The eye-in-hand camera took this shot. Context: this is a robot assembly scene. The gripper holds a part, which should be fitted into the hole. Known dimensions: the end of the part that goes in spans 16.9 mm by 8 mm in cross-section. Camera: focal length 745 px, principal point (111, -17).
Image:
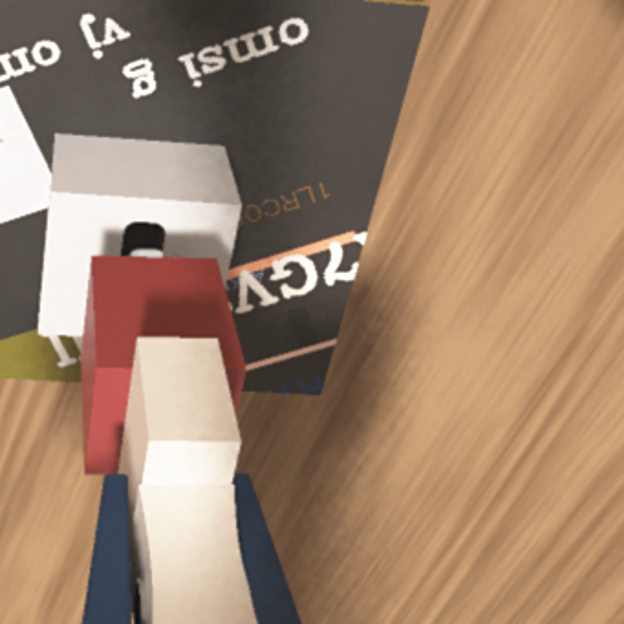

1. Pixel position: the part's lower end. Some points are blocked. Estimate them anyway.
(143, 279)

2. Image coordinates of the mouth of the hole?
(141, 255)

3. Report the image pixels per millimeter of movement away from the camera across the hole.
3.6

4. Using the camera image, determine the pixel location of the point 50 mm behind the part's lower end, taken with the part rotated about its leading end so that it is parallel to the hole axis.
(165, 528)

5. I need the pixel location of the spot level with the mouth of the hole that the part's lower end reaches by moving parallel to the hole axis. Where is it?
(141, 255)

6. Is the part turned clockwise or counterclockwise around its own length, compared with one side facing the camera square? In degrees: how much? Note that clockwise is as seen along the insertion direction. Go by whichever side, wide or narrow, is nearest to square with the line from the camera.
clockwise, 12.0 degrees

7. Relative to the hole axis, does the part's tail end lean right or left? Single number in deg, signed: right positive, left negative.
+2.0

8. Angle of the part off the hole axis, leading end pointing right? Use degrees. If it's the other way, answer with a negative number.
-2.0

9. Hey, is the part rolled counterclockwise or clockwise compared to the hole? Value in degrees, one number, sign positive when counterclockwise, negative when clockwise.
+0.8

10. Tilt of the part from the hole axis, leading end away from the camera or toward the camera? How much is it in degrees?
toward, 2.1 degrees

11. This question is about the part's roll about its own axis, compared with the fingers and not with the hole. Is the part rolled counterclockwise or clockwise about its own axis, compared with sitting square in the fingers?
clockwise

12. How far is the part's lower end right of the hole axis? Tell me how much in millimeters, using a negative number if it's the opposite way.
0.0
